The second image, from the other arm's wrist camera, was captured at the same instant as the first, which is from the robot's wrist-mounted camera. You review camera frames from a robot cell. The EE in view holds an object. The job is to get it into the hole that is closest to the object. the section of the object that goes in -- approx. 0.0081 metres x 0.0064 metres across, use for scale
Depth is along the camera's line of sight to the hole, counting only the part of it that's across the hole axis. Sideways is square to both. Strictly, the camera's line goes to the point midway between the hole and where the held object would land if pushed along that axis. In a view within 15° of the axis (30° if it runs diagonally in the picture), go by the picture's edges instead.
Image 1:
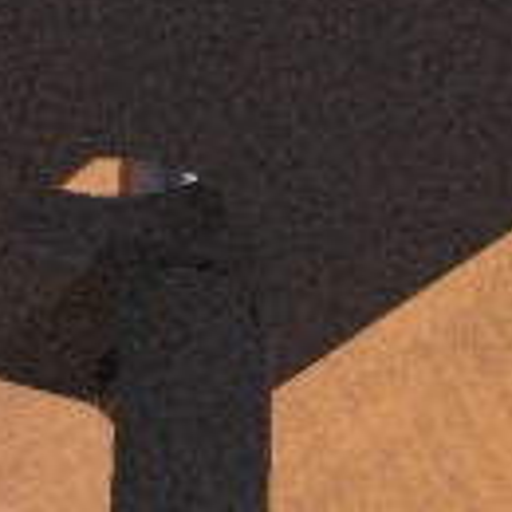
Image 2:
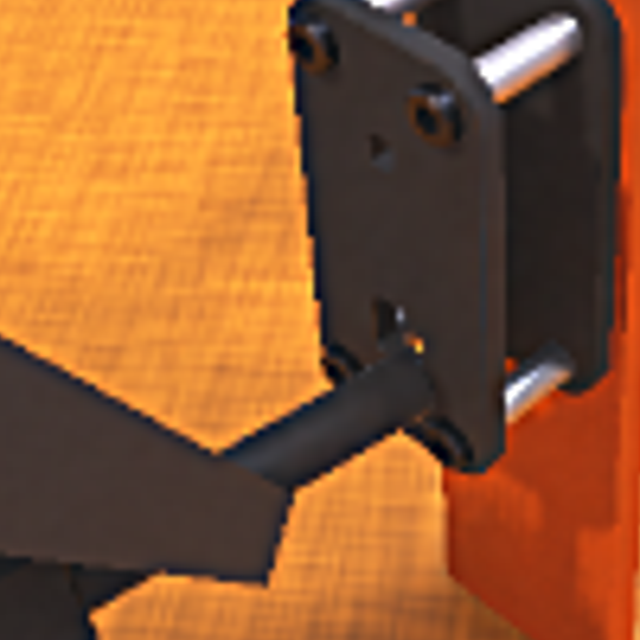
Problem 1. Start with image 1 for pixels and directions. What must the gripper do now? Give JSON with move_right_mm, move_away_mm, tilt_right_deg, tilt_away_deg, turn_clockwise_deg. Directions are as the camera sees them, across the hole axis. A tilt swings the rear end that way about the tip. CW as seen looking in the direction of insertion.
{"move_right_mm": -2.9, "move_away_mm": -5.4, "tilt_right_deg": 1, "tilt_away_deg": 5, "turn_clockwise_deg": 31}
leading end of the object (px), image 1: (178, 309)
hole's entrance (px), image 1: (111, 215)
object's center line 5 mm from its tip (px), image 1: (173, 418)
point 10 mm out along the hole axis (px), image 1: (104, 449)
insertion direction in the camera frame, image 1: [0.02, -0.75, 0.66]
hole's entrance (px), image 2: (391, 332)
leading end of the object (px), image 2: (415, 381)
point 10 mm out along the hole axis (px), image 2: (327, 377)
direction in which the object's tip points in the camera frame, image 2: [0.73, -0.41, 0.55]
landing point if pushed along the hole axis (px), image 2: (424, 374)
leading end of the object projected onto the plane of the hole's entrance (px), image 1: (178, 276)
